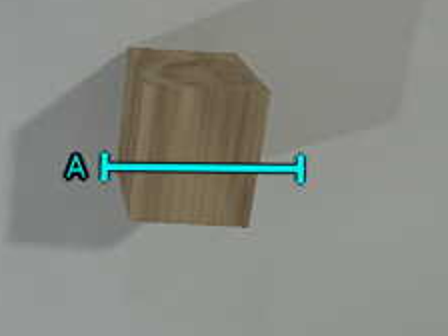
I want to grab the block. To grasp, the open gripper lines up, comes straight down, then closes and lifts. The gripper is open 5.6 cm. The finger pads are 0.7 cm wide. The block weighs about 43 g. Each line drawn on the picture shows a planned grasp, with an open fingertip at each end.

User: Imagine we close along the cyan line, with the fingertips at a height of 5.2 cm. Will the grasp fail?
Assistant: Yes.
